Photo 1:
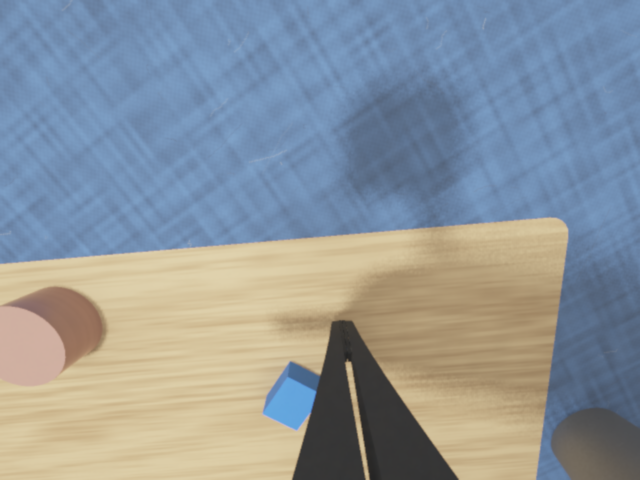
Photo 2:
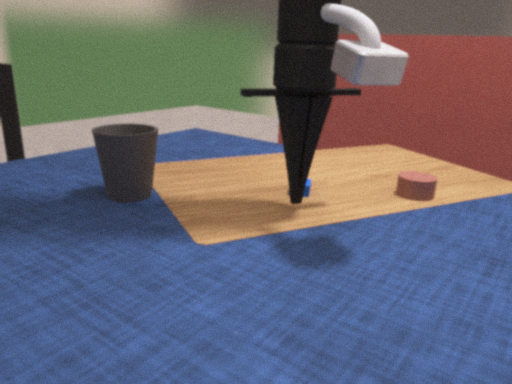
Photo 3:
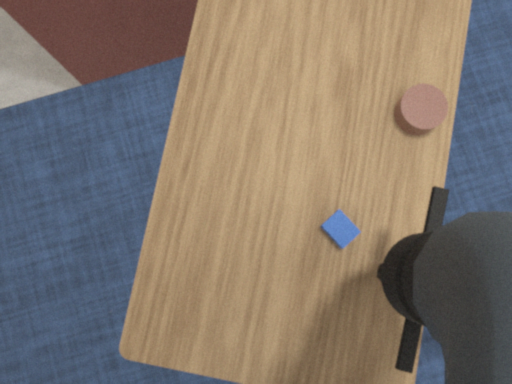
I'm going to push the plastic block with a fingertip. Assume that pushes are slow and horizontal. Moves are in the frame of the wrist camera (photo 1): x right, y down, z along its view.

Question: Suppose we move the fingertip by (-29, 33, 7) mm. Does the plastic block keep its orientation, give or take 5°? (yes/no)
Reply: no

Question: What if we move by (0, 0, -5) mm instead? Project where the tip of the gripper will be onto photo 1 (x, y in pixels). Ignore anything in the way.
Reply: (342, 327)
